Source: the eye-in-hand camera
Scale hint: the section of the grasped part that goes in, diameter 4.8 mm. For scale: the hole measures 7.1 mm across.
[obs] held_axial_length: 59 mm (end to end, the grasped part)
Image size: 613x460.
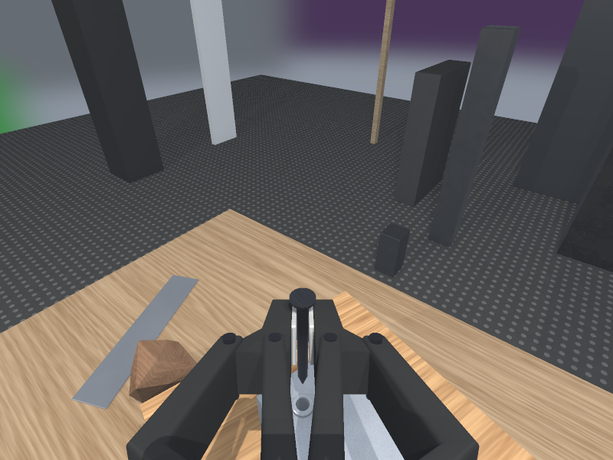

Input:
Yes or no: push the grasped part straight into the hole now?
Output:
Yes. It's lined up and straight, so push it straight in.
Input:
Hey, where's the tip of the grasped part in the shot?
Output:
[302, 383]
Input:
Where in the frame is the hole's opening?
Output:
[302, 404]
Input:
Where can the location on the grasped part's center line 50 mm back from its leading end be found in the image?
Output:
[302, 312]
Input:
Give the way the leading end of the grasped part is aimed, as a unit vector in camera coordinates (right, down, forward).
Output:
[0.00, 0.83, 0.56]
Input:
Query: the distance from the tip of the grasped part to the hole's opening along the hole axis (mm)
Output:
18.6 mm
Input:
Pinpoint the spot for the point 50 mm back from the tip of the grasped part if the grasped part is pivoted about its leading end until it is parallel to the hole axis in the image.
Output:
[302, 312]
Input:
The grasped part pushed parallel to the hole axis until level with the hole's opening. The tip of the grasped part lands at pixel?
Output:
[302, 404]
